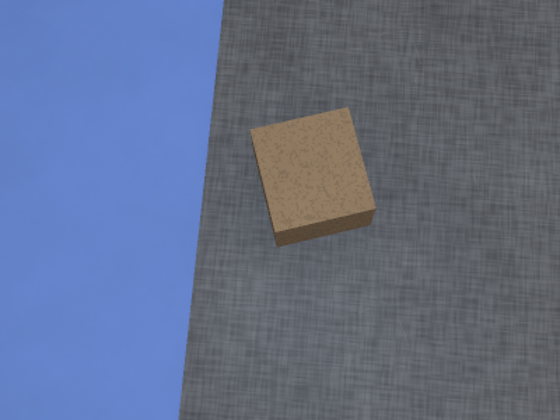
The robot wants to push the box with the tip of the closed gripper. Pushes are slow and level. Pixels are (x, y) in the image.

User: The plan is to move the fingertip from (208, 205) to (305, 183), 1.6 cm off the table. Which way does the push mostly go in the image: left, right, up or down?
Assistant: right

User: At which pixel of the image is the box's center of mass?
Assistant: (311, 178)

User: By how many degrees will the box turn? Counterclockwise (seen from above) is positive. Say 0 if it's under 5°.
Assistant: 0
